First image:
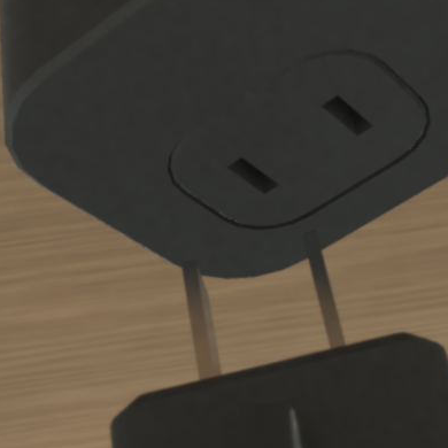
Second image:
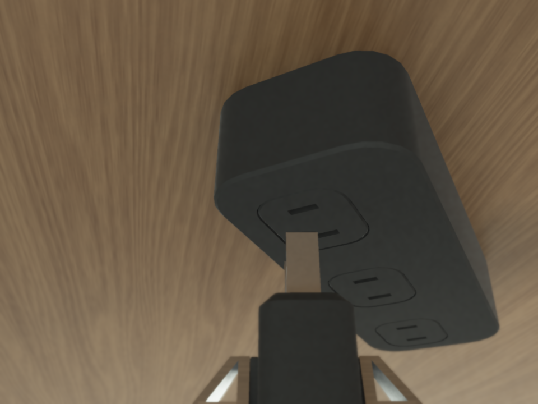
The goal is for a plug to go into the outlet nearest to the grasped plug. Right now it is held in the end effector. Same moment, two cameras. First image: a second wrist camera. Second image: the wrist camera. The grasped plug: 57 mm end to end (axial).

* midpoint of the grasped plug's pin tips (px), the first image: (253, 262)
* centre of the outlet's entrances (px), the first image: (299, 146)
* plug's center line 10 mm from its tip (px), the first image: (270, 342)
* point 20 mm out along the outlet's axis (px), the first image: (341, 300)
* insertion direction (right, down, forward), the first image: [-0.16, -0.74, 0.65]
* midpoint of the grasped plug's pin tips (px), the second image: (300, 247)
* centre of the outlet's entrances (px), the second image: (314, 222)
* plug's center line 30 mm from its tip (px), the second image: (305, 395)
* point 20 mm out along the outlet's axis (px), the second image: (316, 304)
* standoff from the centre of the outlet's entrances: 11 mm
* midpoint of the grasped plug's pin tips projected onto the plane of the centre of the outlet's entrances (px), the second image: (299, 204)
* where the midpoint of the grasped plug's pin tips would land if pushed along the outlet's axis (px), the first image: (237, 185)
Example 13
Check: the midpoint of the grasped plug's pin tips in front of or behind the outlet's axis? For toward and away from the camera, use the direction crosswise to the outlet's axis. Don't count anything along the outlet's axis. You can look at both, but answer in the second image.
in front
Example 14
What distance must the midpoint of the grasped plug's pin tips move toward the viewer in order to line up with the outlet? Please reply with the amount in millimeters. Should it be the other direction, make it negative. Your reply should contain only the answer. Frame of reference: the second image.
-8
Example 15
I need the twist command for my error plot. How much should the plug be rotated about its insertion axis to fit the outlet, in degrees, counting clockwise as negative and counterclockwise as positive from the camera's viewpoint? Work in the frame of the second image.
27°
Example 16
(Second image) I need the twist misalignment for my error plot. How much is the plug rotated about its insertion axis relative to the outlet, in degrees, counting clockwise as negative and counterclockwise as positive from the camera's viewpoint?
-27°
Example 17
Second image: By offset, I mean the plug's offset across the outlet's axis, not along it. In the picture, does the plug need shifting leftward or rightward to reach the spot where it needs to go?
It needs shifting rightward.
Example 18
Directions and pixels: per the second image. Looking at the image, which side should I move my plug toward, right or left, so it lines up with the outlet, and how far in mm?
Right, 3 mm
